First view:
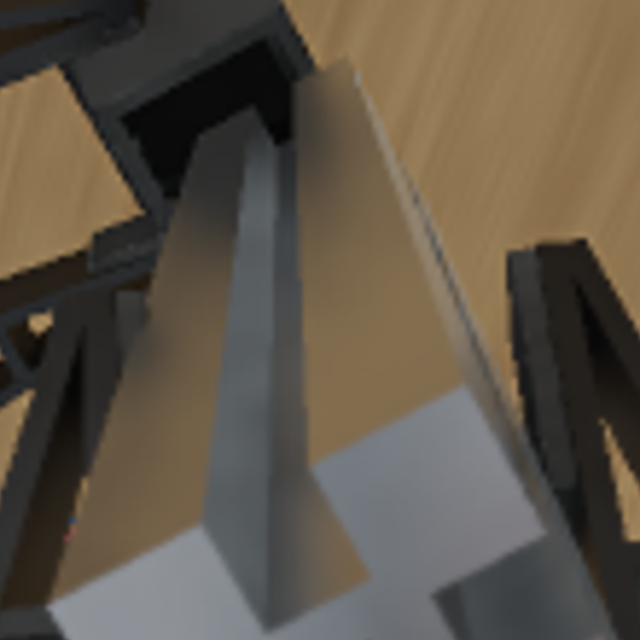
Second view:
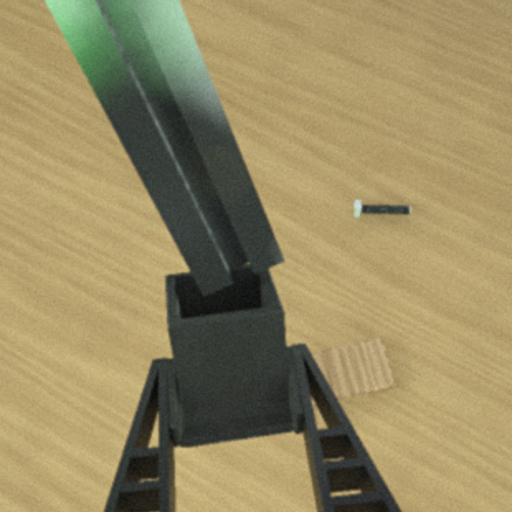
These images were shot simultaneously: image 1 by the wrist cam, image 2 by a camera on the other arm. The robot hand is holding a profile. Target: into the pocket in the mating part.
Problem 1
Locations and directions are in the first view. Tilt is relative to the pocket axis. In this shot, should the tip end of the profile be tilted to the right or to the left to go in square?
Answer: It should be tilted to the left.

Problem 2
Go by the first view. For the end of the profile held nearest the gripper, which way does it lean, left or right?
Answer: left

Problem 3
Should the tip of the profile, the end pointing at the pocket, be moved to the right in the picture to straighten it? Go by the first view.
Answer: No

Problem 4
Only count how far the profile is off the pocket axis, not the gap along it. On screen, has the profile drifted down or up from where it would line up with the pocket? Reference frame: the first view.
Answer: Down

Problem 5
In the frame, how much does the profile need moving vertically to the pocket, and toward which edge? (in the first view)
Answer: 1 mm, toward the top edge

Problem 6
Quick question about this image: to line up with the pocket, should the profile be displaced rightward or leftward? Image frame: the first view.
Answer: It should be displaced leftward.

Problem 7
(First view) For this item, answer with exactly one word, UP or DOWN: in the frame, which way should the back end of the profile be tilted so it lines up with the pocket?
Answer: DOWN

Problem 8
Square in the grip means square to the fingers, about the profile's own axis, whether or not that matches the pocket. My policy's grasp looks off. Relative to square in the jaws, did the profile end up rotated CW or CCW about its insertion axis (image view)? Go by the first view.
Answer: CCW

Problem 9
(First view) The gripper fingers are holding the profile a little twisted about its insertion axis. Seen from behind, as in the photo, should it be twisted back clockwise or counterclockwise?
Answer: Clockwise
